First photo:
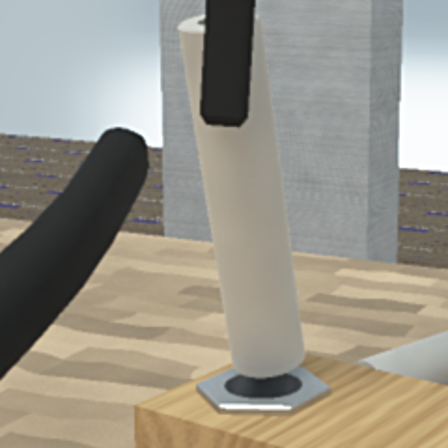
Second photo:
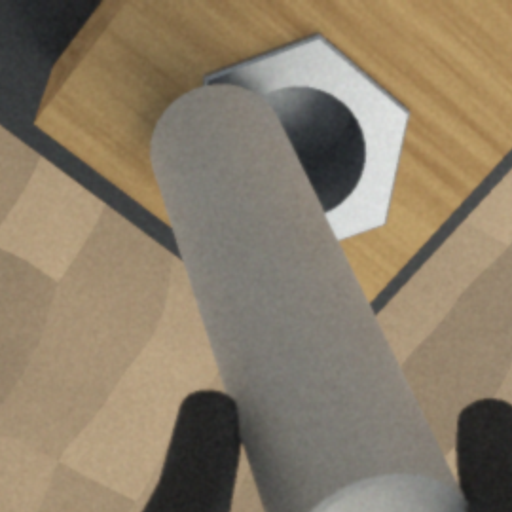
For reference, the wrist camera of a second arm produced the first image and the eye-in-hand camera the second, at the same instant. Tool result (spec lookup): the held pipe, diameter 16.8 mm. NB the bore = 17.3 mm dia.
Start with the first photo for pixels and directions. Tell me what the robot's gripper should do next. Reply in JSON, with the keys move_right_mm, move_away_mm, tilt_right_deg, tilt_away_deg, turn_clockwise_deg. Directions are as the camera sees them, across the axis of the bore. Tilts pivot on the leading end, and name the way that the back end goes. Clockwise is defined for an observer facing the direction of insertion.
{"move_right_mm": -1.2, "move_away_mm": -10.1, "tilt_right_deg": 7, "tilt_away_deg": 10, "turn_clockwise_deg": 0}
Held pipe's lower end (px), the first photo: [268, 358]
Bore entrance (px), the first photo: [263, 384]
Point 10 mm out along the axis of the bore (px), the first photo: [263, 341]
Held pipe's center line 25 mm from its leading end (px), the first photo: [254, 260]
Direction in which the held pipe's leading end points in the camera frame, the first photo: [0.08, 0.92, 0.39]
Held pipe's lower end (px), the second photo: [217, 148]
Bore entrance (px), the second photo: [298, 154]
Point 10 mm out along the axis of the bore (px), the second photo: [302, 181]
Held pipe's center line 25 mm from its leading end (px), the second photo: [257, 247]
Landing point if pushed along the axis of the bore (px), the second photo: [217, 142]
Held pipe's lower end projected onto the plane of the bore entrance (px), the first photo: [268, 369]
